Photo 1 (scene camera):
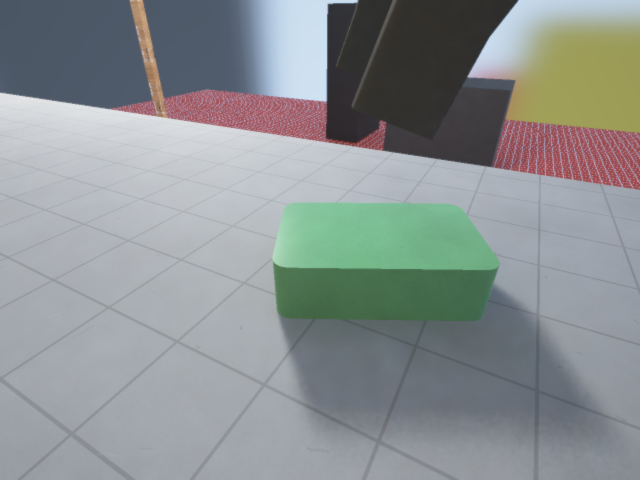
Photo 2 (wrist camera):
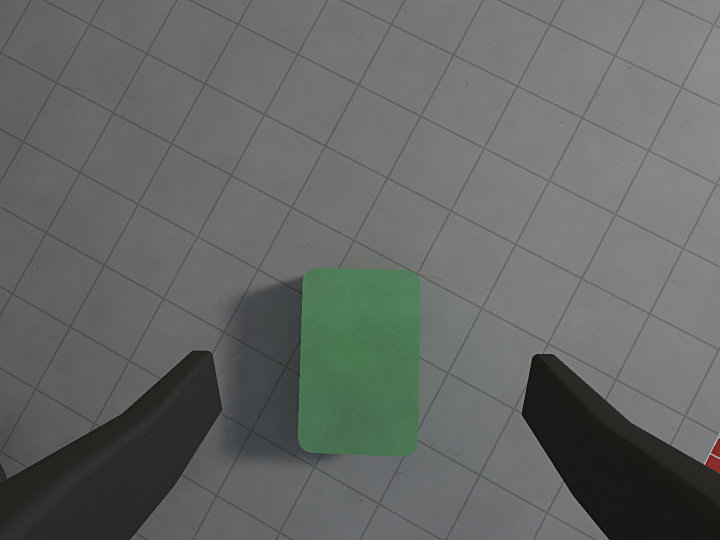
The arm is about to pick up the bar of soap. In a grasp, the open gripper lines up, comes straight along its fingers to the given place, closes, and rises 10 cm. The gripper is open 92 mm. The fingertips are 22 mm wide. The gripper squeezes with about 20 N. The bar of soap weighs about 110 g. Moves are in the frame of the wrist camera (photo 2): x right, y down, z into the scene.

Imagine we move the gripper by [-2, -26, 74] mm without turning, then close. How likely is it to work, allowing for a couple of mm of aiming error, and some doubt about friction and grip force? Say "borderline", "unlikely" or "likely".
likely

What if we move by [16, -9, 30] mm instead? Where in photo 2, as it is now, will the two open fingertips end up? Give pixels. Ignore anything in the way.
[292, 332] and [525, 334]

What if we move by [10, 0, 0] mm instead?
[250, 382] and [560, 386]

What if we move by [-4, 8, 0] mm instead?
[203, 409] and [511, 415]

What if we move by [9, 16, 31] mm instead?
[274, 395] and [506, 398]
